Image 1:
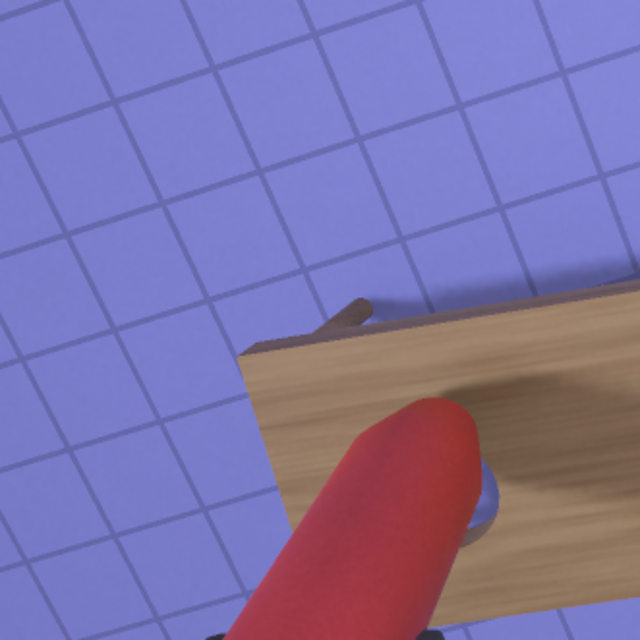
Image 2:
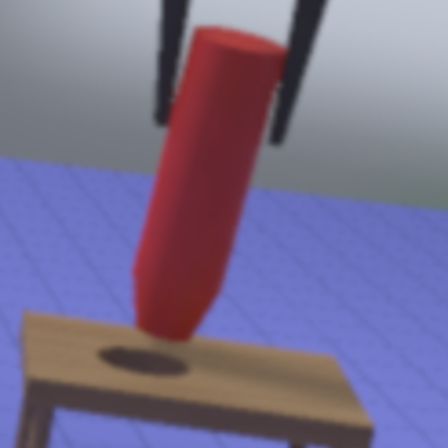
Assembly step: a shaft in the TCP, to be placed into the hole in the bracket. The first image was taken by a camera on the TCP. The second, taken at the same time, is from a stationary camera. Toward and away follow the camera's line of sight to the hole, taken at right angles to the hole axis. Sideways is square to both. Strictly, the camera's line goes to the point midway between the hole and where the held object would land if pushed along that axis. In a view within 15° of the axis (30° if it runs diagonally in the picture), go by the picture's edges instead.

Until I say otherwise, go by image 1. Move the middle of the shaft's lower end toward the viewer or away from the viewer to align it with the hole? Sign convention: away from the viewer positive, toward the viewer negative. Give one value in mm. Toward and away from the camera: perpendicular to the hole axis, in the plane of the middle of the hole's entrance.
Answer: 13

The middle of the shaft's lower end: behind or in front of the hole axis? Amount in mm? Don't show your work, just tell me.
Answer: 13 mm in front
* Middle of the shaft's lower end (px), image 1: [436, 433]
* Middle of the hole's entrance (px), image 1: [436, 494]
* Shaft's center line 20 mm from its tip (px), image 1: [400, 501]
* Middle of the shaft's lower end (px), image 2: [163, 330]
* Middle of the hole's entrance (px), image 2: [143, 361]
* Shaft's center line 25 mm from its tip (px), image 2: [188, 236]
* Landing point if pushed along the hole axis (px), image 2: [160, 348]
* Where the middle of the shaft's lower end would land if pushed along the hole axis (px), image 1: [445, 421]

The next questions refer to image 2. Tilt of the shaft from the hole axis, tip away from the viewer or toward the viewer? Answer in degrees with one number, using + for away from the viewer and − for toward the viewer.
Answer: 4

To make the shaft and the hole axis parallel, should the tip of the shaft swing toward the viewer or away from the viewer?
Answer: Toward
